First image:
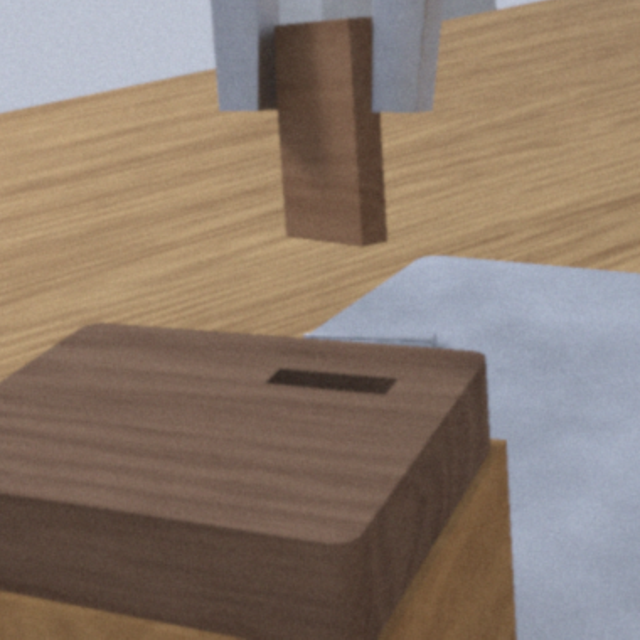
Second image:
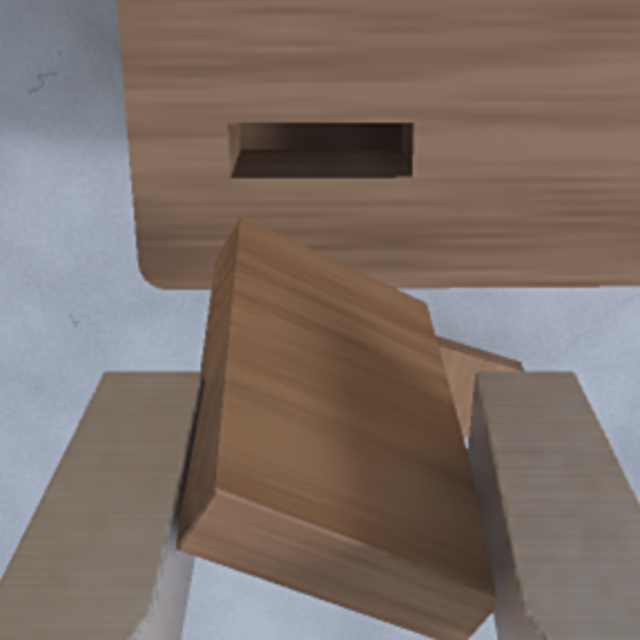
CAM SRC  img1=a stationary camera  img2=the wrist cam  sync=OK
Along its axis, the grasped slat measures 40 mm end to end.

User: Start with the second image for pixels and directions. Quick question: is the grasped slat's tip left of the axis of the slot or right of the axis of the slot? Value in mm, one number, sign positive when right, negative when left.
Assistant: 0.0
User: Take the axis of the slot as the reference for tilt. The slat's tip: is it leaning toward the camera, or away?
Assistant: toward
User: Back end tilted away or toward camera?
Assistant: away
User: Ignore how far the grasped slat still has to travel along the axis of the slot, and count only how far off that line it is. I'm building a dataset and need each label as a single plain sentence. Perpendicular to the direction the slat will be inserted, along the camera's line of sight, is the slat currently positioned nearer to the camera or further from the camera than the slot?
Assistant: It is positioned further from the camera.
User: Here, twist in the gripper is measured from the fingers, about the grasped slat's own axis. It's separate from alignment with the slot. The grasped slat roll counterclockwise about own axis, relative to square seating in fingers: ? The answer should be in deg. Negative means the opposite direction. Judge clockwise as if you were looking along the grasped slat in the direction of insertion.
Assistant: -29
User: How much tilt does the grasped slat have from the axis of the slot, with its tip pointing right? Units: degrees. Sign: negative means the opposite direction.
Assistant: -2
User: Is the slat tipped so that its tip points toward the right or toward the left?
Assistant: Its tip points toward the left.
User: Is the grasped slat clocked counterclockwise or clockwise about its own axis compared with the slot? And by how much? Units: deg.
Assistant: 29 deg clockwise
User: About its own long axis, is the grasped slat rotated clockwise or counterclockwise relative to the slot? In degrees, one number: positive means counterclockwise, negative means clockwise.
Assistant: -29
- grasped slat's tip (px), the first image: (335, 239)
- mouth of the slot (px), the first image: (330, 381)
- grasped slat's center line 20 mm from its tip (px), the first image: (328, 131)
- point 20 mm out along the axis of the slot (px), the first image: (321, 279)
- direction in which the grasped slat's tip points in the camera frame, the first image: [0.08, 0.99, 0.14]
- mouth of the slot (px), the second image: (321, 150)
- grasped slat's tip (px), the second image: (323, 281)
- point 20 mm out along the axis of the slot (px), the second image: (321, 194)
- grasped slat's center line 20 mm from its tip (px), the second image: (332, 395)
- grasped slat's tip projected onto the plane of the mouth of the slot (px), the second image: (322, 211)
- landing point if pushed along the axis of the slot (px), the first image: (346, 363)
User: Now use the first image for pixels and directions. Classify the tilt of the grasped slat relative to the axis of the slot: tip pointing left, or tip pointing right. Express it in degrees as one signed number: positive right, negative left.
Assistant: -1
